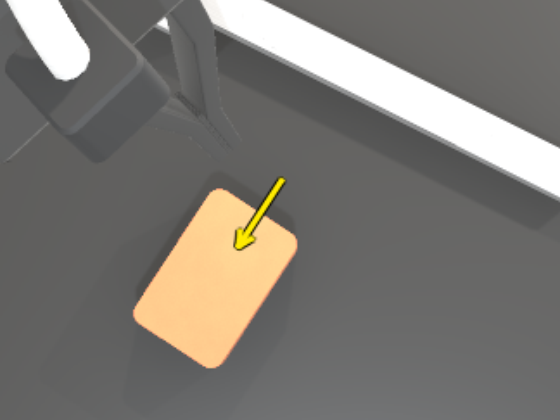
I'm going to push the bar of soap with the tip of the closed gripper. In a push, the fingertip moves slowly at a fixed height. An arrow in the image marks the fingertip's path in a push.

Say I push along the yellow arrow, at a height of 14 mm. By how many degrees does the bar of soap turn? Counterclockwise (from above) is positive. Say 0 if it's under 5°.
0
